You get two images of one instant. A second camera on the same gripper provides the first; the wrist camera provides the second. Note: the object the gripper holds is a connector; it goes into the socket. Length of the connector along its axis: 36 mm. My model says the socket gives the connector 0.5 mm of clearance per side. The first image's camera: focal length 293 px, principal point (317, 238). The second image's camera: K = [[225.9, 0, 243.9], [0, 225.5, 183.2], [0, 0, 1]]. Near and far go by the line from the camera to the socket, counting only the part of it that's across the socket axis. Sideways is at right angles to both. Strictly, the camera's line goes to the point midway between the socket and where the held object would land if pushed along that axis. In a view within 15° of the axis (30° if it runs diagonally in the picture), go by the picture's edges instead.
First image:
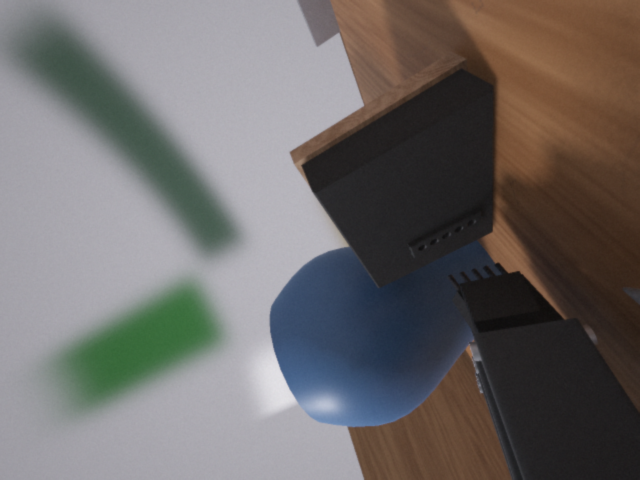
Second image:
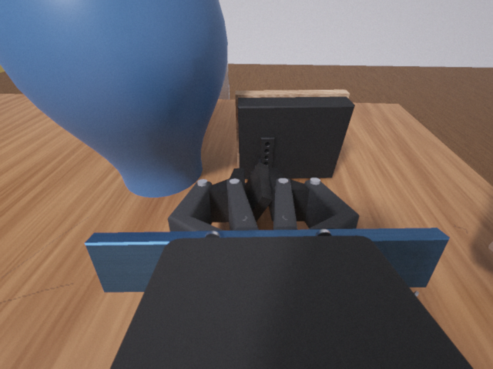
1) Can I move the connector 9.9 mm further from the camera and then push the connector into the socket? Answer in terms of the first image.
No. That move goes the wrong way. Turn the connector 25 degrees anticlockwise, as seen from its tail end. Move the connector 9.9 mm nearer to the camera. Then guide it straight in.
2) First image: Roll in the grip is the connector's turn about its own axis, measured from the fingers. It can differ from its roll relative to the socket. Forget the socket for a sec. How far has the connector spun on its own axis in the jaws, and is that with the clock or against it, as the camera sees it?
25 degrees with the clock
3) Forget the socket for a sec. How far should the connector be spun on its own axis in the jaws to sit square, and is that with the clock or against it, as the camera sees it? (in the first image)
25 degrees against the clock
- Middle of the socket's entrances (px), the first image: (446, 235)
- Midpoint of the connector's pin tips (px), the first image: (473, 270)
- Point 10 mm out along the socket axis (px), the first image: (461, 254)
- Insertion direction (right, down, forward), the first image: [-0.26, -0.70, 0.67]
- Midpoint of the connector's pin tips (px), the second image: (252, 172)
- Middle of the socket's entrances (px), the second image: (266, 157)
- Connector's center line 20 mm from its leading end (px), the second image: (254, 194)
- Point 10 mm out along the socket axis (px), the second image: (267, 166)
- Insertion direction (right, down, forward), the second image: [-0.01, -0.65, 0.76]
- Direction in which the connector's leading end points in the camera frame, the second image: [-0.01, -0.65, 0.76]
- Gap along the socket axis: 12.8 mm
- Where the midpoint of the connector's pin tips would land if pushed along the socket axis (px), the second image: (251, 160)
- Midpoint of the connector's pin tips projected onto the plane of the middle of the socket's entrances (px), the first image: (454, 245)
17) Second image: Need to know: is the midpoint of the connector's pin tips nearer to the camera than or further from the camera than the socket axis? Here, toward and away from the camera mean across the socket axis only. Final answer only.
Further
